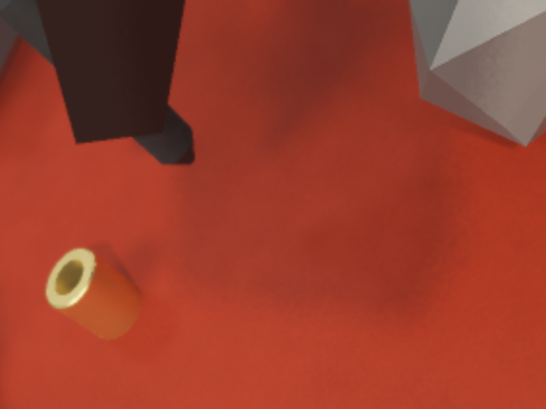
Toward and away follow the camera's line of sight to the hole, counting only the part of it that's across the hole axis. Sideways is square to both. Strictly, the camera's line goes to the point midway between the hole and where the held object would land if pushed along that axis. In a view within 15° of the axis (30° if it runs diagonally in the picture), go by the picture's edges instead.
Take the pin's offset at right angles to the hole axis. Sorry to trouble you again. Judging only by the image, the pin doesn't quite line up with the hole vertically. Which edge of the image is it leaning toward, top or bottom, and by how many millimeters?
Top, 31.1 mm
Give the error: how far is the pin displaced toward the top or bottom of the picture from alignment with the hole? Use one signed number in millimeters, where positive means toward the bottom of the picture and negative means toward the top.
-31.1 mm
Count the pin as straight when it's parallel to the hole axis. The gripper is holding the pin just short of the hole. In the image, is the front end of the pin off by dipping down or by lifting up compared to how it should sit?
up
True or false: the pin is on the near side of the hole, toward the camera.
True
